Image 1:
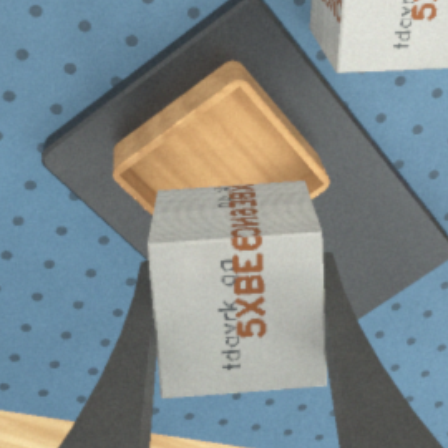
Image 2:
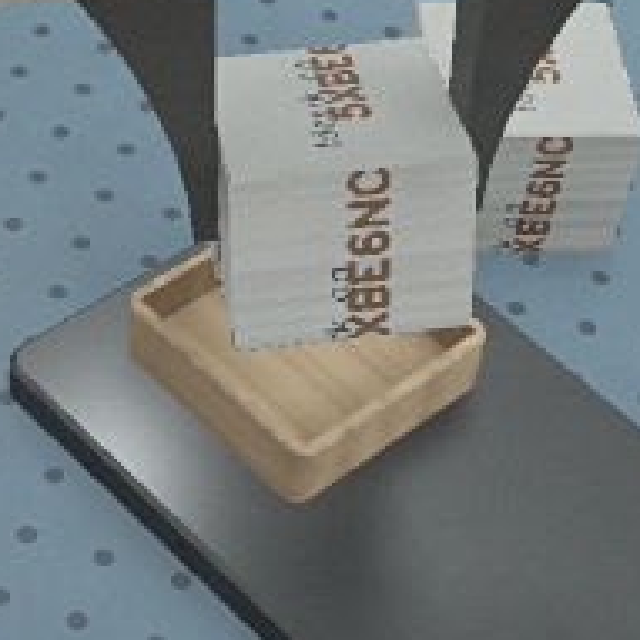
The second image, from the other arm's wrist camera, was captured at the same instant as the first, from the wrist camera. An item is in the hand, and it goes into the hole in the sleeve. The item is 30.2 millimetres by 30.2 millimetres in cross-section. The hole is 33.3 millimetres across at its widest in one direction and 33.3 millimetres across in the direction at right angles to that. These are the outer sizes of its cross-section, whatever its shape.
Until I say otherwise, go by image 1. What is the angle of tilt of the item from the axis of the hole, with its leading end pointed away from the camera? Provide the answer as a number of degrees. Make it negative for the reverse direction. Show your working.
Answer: Leading end at (235, 252)
20 mm back along its center line: (238, 301)
If it were straight, that would be at (250, 321)
The difference has a component of 19.2 px towards the camera
At about 4.11 px/mm, that's 19.2 / 4.11 = 4.7 mm
Its rear end leans asin(4.7 / 20) = 14° that way, so its leading end points away from the camera
Answer: 14
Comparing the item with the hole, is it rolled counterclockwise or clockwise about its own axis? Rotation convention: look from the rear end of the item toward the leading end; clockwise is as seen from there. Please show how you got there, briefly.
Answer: Across its leading end, its midline runs from (165, 257) to (304, 247)
Matched to the hole, that would run from (181, 292) to (291, 211)
So it's rolled about 35° clockwise
Answer: clockwise
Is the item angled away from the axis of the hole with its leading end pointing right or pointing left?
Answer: right
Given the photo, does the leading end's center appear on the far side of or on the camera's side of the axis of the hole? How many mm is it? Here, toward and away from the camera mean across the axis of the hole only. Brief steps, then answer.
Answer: Image 1: leading end at (235, 252), hole at (224, 179)
Image 2: leading end at (332, 273), hole at (308, 314)
Let g be the gap along the axis, d the offset away from image 1's camera, and s the offset to the right in image 1
s ≈ -1.0 mm
In image 1 it looks 15.2 mm out along the axis: 0.56 g + 0.83 d = 15.2
In image 2 it looks 5.8 mm out along the axis: 0.68 g - 0.67 d + 0.3 s = 5.8
Solving: g = 16.2 mm, d = 7.4 mm
Answer: 7.4 mm to the far side
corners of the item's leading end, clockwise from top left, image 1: (160, 191), (302, 182), (307, 310), (170, 320)
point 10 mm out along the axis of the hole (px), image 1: (230, 205)
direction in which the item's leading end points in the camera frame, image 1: [-0.05, -0.21, 0.98]
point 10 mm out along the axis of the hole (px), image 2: (317, 265)
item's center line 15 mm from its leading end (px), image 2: (331, 176)
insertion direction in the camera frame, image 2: [-0.07, 0.65, 0.76]
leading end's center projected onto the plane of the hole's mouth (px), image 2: (317, 355)
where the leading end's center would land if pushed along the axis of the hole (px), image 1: (226, 207)
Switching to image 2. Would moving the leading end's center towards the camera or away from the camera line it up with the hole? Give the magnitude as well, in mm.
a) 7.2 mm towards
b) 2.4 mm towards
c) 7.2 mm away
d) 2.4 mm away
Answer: c
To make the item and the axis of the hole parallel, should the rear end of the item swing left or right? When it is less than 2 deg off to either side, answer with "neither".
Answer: right
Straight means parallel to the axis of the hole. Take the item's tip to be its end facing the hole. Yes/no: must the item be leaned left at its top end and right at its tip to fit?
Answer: no
